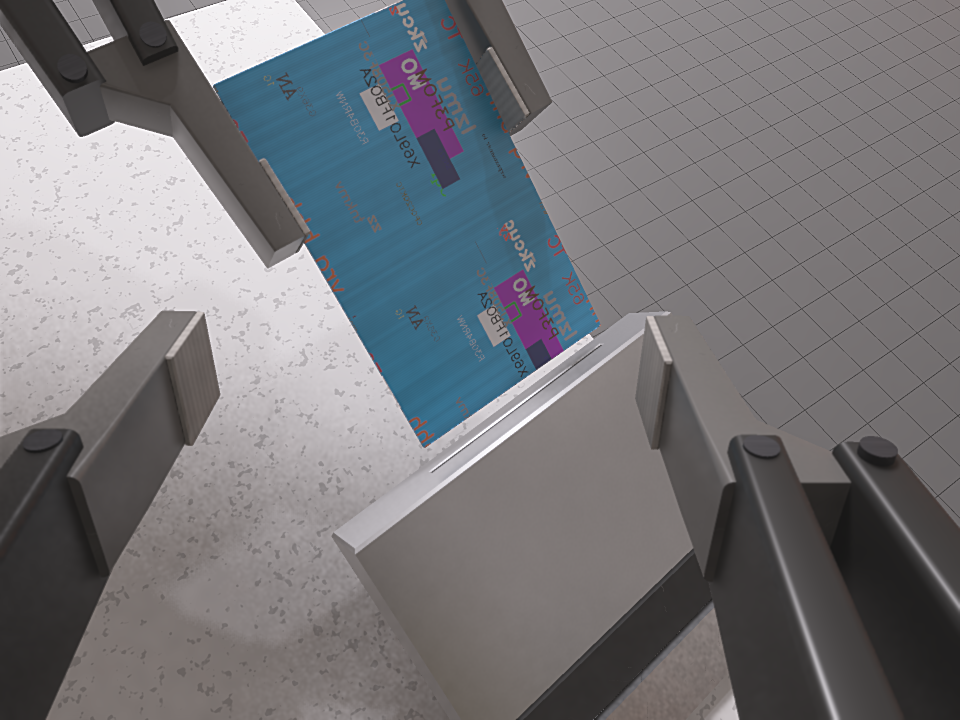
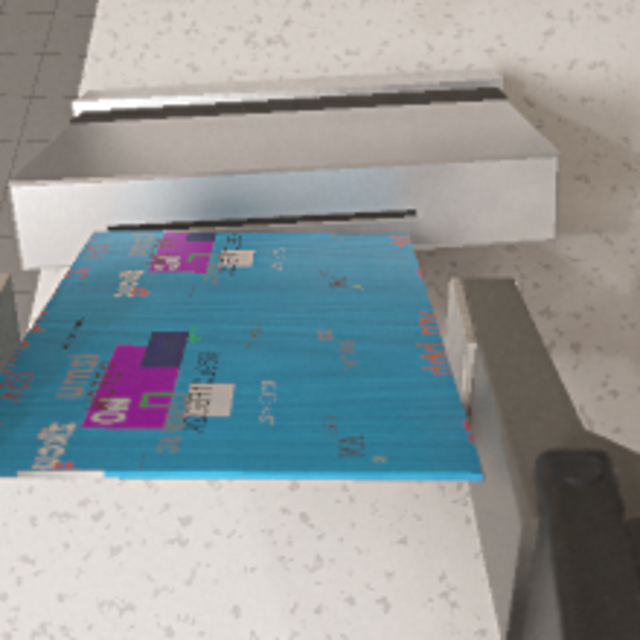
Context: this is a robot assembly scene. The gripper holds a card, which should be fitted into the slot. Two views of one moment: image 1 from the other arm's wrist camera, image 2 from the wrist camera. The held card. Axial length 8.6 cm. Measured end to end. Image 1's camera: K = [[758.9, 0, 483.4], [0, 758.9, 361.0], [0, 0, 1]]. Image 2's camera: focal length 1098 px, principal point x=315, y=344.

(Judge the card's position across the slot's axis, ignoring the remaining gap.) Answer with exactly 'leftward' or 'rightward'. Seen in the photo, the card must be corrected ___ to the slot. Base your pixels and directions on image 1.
leftward
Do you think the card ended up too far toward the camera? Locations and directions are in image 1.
No
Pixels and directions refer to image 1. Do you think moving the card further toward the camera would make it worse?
No
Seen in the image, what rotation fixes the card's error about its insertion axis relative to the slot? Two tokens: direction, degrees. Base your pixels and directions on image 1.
anticlockwise 3.7
